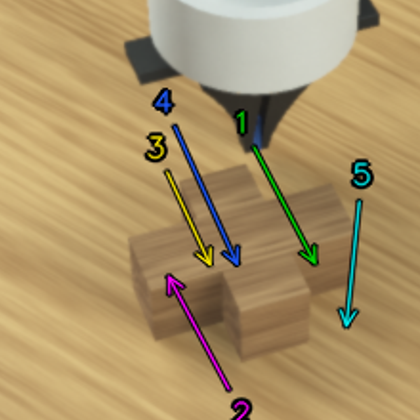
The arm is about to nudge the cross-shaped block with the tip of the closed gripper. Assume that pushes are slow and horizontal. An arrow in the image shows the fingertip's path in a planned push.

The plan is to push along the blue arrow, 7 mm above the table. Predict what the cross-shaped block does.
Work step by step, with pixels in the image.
The push goes from [174, 126] to [236, 263].
In the image, it goes mostly down.
The center of mass is at [243, 261]. Projected to the push's height, it's at [244, 273].
The push's line passes through the center of mass.
Pushing down, through the center of mass, slides it with almost no turn.
Answer: It slides along with almost no turn.
